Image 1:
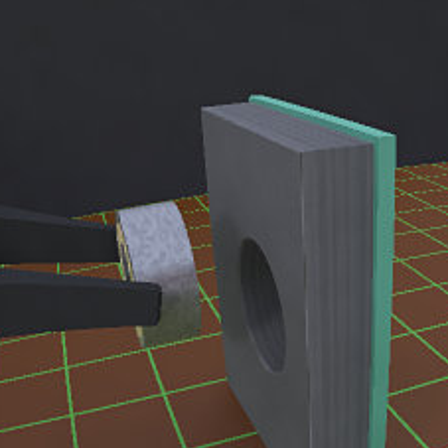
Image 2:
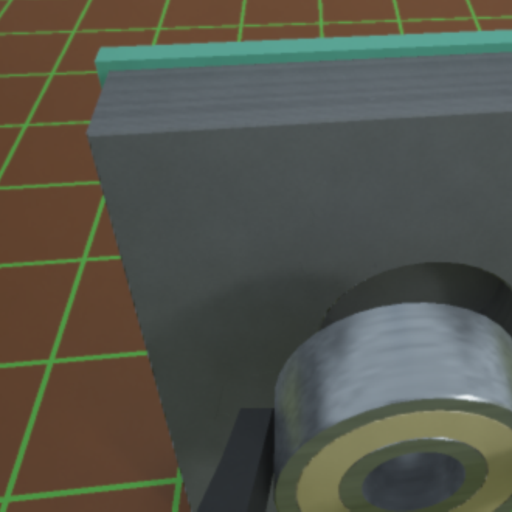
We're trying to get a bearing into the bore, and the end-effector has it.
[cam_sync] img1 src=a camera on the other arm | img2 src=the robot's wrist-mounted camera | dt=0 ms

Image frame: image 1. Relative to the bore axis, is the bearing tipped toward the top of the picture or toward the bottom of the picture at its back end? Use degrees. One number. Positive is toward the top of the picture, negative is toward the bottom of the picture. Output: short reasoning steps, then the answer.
Leading end at (182, 269)
10 mm back along its center line: (151, 275)
If it were straight, that would be at (151, 275)
The difference has a component of 0.0 px toward the top of the picture
At about 3.21 px/mm, that's 0.0 / 3.21 = 0.0 mm
Its back end leans asin(0.0 / 10) = 0° that way
Answer: 0
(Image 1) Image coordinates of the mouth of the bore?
(259, 306)
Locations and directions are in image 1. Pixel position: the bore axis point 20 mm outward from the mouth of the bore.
(199, 320)
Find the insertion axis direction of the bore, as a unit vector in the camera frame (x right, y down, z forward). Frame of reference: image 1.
[0.92, -0.21, 0.34]
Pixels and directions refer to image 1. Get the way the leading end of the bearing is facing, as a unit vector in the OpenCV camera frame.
[0.92, -0.21, 0.34]
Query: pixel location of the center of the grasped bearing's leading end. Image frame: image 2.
(400, 387)
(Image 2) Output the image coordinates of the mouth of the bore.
(422, 339)
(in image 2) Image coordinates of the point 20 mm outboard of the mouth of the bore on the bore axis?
(437, 422)
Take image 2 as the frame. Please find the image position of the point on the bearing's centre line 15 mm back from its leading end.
(412, 467)
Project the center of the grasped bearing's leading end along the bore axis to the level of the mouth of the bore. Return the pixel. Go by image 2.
(387, 293)
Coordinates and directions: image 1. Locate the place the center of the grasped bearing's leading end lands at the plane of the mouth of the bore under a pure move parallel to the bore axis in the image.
(248, 256)
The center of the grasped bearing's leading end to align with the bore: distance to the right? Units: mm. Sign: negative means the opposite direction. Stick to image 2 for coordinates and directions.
5.6
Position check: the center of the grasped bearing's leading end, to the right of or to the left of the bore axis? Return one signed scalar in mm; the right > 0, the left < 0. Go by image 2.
-5.6
